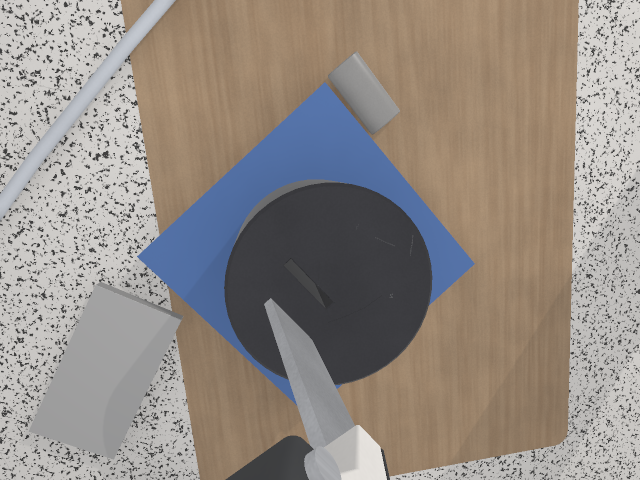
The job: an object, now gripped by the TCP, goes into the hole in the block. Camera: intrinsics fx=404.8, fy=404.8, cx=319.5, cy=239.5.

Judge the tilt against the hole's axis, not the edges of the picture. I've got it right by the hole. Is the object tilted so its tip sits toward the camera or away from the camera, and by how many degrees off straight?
Tip toward the camera, 7°
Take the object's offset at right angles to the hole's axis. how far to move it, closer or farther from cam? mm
closer, 9.0 mm
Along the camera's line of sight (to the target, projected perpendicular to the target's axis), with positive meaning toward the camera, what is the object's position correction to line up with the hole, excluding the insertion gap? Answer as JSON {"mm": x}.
{"mm": 9.0}
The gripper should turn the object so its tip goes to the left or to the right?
So the tip goes to the right.
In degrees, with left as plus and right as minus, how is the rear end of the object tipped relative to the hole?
-6°
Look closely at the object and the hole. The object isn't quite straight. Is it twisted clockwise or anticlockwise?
clockwise
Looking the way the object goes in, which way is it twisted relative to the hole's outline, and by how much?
Clockwise, 2°
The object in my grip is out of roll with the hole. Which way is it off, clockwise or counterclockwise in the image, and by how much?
Clockwise, by 2°.
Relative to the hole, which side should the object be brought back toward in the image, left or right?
Right
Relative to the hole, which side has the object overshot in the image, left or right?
Left
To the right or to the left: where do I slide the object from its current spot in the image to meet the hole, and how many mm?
To the right, 11.1 mm
